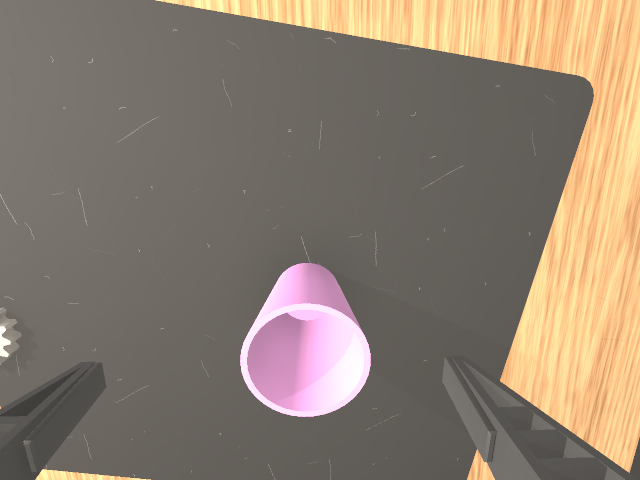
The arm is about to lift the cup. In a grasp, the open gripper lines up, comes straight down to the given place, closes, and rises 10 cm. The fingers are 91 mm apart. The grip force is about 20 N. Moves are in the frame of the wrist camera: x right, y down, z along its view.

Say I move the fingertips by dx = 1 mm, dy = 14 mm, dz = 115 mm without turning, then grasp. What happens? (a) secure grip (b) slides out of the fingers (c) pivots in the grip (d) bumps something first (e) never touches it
a
